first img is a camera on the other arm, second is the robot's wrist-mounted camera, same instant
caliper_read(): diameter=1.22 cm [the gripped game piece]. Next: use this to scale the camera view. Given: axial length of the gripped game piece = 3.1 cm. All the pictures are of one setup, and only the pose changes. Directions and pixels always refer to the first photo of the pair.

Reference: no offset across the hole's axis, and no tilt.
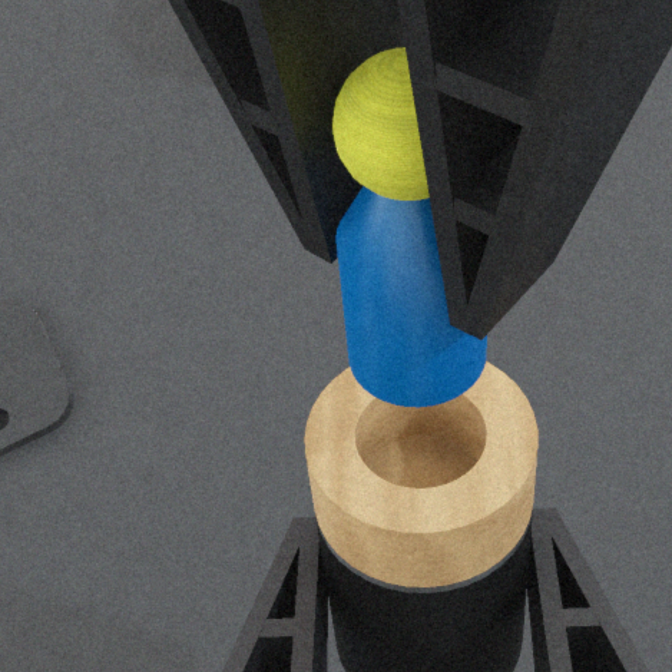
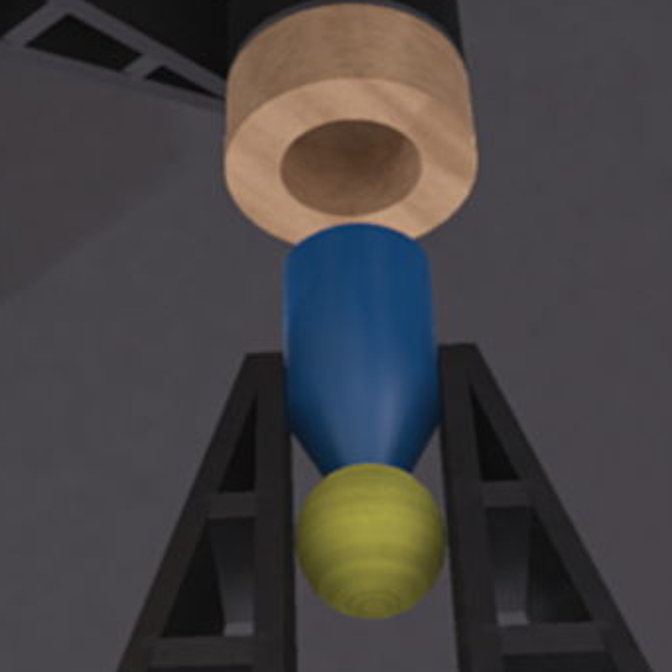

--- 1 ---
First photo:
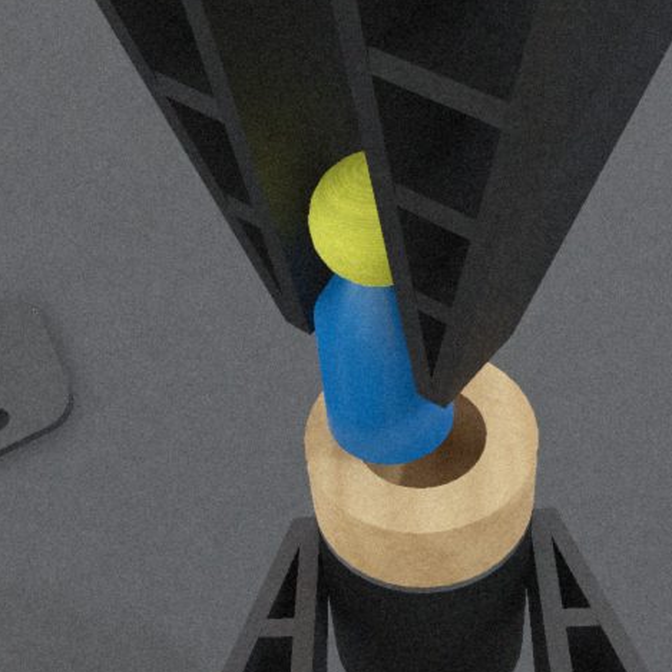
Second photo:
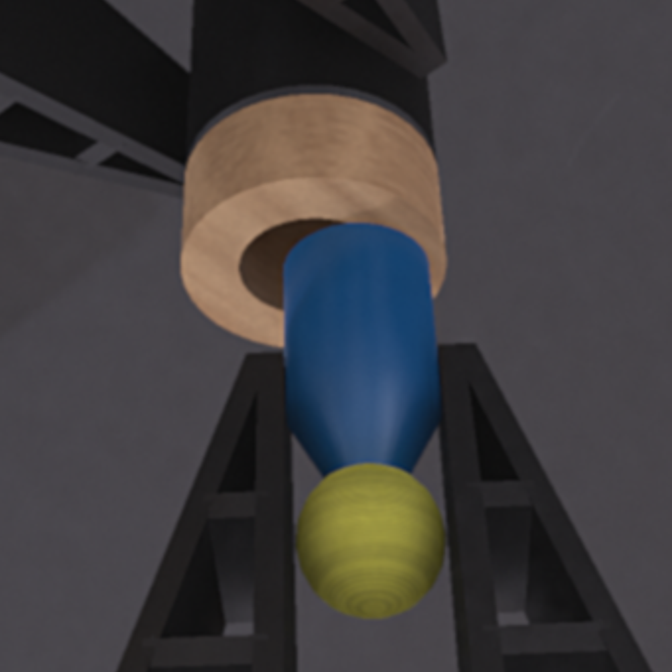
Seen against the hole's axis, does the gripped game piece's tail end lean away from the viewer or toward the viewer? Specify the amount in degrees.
0°
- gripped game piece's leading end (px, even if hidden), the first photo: [390, 416]
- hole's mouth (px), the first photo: [420, 433]
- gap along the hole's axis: 0.1 mm

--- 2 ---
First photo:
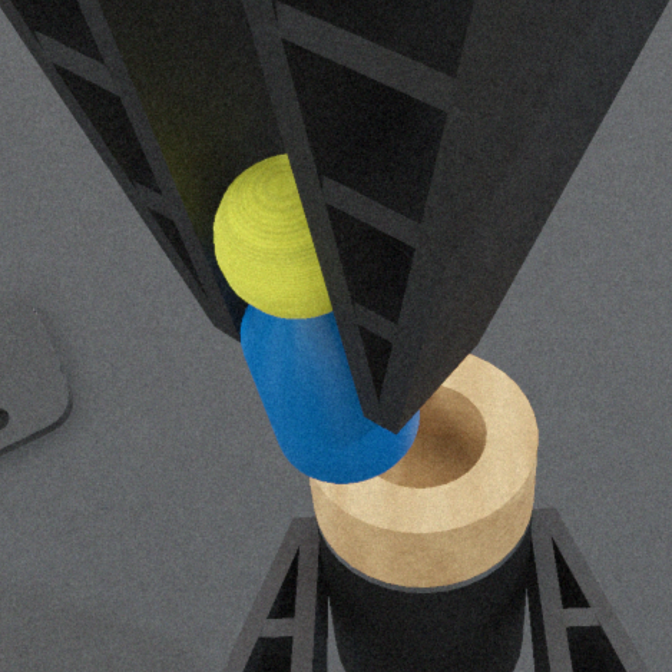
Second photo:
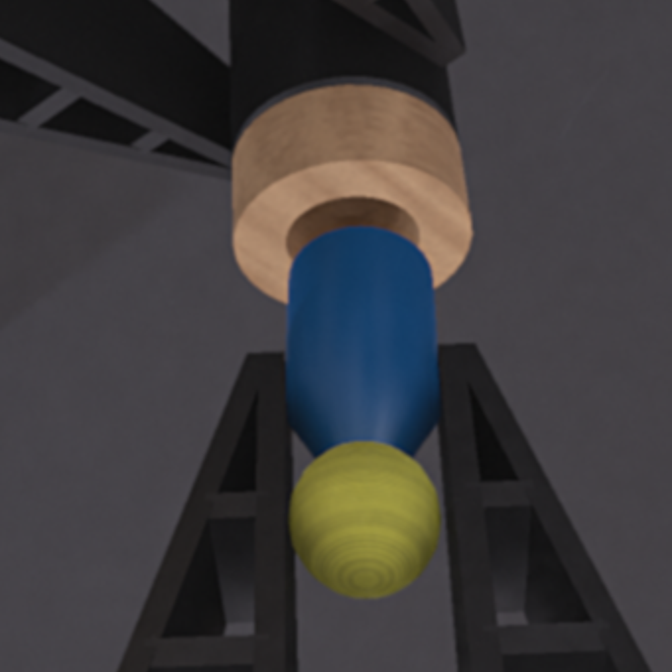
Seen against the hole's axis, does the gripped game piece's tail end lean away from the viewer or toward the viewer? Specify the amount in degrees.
toward, 9°
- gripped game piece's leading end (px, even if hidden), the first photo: [347, 420]
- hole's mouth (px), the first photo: [420, 433]
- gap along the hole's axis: 12.0 mm

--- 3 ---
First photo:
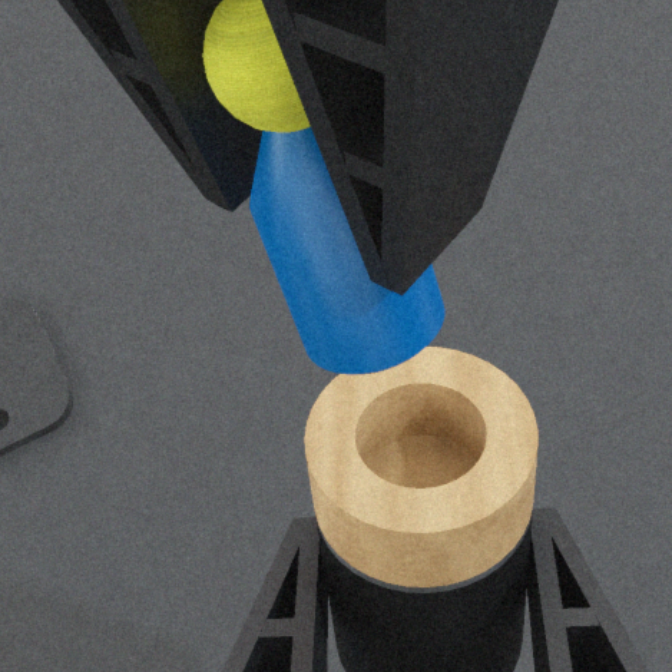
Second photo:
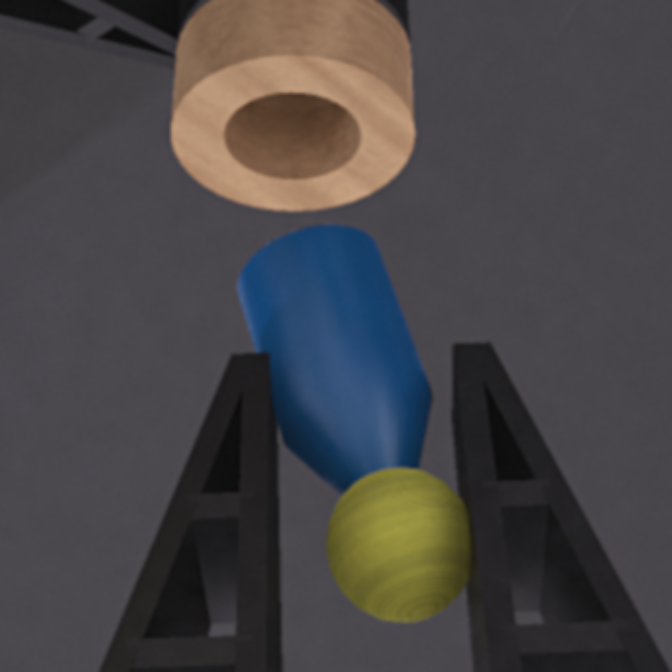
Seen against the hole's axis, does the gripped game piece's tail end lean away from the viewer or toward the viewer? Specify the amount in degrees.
away, 10°
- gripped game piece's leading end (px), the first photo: [375, 330]
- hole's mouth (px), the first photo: [420, 433]
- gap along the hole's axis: 16.9 mm
